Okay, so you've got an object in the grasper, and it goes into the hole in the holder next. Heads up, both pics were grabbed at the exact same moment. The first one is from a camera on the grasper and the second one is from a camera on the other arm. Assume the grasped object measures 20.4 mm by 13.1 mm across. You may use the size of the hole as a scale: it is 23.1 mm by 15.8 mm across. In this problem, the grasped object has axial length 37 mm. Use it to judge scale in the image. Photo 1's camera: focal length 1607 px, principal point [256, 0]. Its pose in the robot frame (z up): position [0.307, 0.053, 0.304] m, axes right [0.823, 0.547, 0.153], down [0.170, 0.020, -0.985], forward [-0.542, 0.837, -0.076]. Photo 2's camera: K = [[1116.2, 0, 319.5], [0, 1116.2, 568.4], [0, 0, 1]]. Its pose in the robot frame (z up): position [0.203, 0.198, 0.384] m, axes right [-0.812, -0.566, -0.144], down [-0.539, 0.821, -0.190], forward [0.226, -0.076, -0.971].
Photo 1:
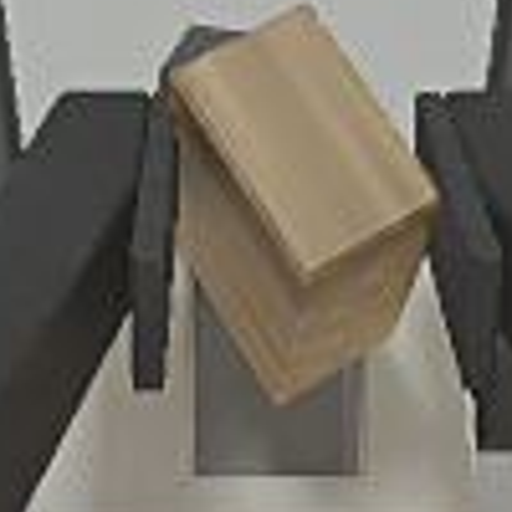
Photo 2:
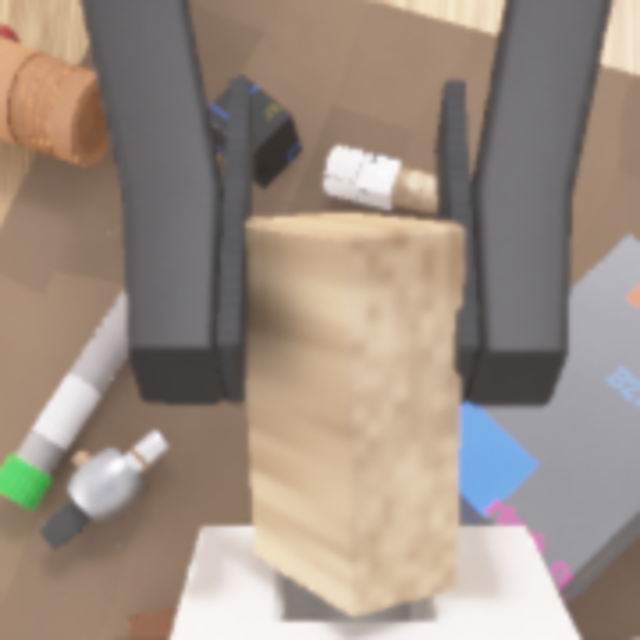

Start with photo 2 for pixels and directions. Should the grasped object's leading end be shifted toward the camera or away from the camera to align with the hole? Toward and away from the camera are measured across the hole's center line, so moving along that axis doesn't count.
Away
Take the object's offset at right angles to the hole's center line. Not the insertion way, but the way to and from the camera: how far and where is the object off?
6.0 mm too close to the camera
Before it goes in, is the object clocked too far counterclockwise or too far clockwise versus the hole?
counterclockwise
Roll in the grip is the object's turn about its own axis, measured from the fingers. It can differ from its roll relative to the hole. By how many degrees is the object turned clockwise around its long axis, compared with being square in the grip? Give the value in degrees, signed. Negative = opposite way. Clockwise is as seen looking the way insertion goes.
-31
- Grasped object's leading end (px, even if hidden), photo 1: [278, 285]
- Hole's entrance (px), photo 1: [275, 353]
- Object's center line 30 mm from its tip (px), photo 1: [300, 169]
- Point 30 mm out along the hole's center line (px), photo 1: [287, 244]
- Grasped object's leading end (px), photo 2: [351, 574]
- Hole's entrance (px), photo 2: [352, 576]
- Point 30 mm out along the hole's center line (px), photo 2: [355, 314]
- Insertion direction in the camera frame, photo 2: [0.00, 0.92, 0.39]
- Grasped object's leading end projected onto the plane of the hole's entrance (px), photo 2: [351, 597]
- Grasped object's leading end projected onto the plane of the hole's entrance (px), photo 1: [277, 295]
